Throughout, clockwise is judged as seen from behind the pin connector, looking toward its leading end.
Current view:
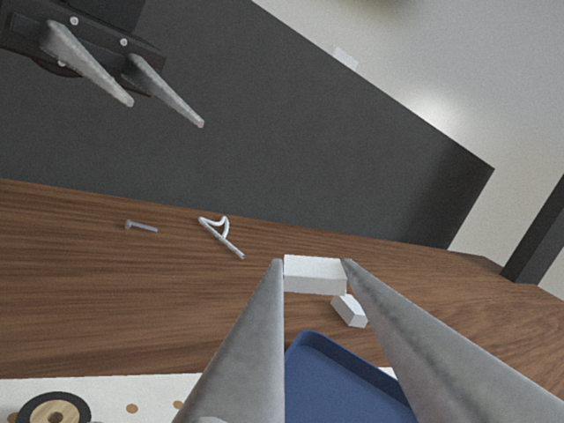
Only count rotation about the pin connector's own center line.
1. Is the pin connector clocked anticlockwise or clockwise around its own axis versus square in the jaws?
Clockwise
